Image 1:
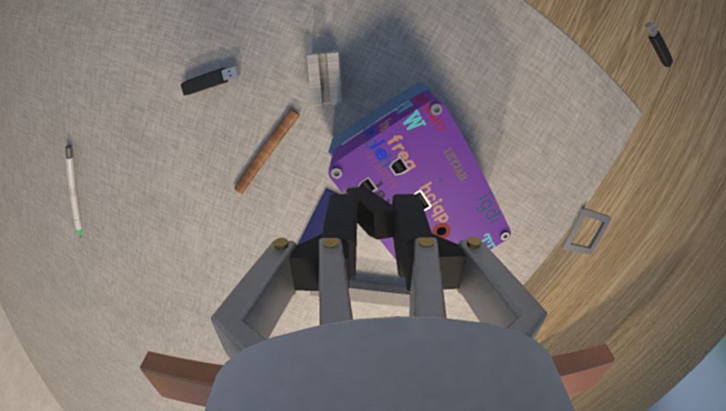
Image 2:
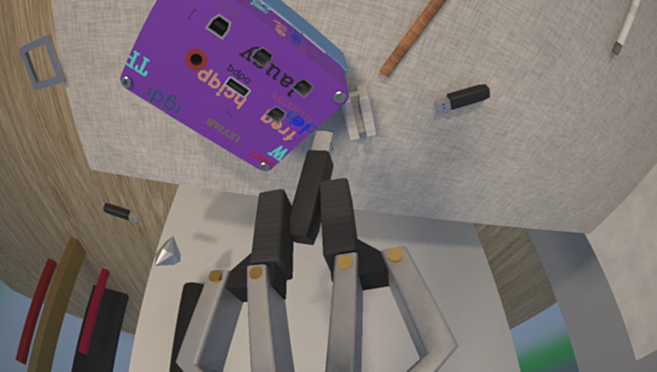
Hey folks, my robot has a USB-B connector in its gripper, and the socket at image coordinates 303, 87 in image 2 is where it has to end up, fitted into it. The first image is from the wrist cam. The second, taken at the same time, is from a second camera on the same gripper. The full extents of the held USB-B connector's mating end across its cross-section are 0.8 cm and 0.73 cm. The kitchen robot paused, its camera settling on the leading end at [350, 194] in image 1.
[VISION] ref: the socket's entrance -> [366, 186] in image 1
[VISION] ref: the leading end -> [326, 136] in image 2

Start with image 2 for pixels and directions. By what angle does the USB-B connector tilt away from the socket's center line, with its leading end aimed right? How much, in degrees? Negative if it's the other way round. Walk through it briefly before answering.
Leading end at [326, 136]
30 mm back along its center line: [311, 194]
If it were straight, that would be at [329, 183]
The difference has a component of 18.2 px left
At about 2.55 px/mm, that's 18.2 / 2.55 = 7.1 mm
Its back end leans asin(7.1 / 30) = 14° that way, so its leading end points right
So: 14
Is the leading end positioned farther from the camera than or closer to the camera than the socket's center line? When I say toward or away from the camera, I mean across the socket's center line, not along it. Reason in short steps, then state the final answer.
Image 2: leading end at [326, 136], socket at [303, 87]
Image 1: leading end at [350, 194], socket at [366, 186]
Let g be the gap along the axis, d the offset away from image 2's camera, and s the offset to the right in image 2
s ≈ 10.6 mm
In image 2 it looks 21.7 mm out along the axis: 0.46 g + 0.89 d - 0.07 s = 21.7
In image 1 it looks 3.3 mm out along the axis: 0.42 g - 0.88 d - 0.21 s = 3.3
Solving: g = 31.7 mm, d = 8.8 mm
So: farther
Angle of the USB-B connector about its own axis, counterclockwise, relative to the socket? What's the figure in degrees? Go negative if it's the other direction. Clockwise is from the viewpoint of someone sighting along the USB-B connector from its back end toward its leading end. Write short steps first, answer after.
Across its leading end, its midline runs from [318, 136] to [334, 136]
Matched to the socket, that would run from [321, 138] to [331, 133]
So it's rolled about 34° clockwise
So: -34
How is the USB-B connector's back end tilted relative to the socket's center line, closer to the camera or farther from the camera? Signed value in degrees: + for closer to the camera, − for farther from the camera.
-16
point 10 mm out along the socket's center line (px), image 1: [367, 194]
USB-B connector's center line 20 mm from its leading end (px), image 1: [361, 204]
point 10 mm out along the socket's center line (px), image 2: [303, 96]
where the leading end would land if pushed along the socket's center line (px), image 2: [323, 101]
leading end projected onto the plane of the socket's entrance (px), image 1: [352, 170]
